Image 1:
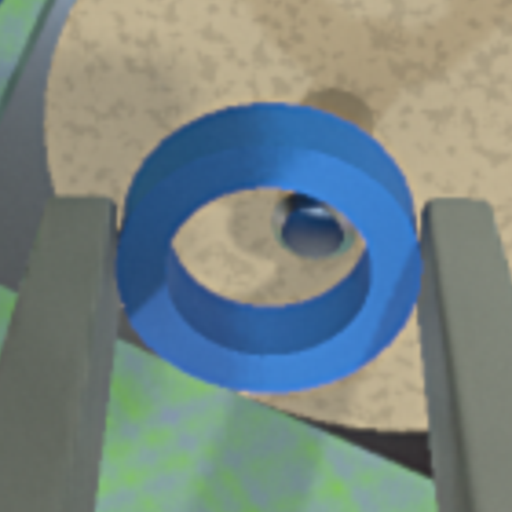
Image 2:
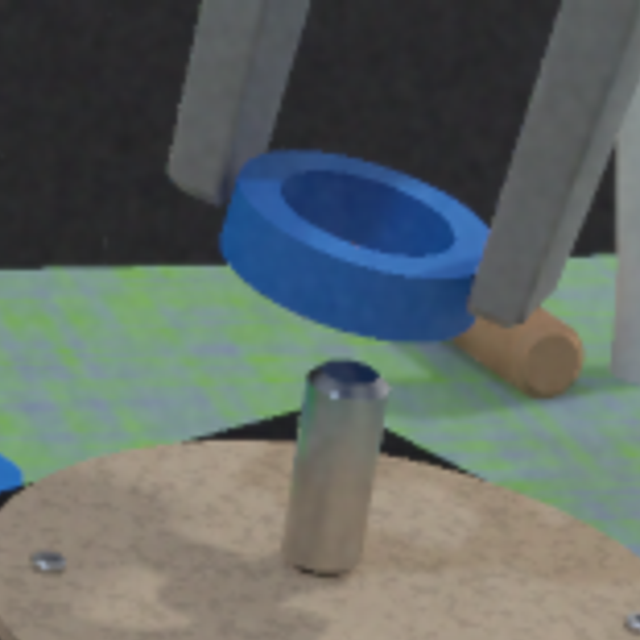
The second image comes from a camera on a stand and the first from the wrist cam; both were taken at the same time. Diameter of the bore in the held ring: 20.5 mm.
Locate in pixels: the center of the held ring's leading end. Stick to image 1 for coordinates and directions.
(269, 226)

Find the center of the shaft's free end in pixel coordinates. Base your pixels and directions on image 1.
(312, 233)

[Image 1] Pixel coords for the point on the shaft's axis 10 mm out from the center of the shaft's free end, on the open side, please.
(301, 289)

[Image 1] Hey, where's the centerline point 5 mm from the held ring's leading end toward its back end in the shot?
(268, 255)

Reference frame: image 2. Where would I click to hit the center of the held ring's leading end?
(348, 278)

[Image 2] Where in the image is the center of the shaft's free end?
(349, 371)

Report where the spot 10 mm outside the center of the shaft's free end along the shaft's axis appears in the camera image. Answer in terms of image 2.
(363, 288)

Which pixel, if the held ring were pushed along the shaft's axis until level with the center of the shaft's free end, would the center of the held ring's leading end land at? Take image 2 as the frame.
(337, 345)

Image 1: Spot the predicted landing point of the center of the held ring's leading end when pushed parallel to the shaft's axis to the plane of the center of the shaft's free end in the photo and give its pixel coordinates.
(279, 182)

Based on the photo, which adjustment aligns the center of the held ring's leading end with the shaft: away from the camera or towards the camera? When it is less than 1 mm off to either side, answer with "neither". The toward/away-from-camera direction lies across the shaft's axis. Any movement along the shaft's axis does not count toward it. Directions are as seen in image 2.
Towards

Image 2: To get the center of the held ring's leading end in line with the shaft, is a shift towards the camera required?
Yes

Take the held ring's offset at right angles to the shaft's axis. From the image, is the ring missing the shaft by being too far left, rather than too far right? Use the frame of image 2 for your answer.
Yes

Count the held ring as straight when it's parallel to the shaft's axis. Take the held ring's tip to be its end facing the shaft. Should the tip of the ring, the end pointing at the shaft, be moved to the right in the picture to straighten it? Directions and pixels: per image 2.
Yes

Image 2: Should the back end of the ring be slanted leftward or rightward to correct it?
It should be slanted leftward.

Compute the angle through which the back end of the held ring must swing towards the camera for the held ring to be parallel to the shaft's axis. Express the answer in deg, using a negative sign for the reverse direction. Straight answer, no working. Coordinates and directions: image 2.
-2

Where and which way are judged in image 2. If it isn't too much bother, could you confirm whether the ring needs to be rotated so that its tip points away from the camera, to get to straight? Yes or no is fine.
No

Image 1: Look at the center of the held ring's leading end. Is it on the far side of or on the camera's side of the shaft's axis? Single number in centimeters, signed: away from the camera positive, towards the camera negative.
-0.57

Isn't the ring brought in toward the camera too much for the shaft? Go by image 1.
Yes
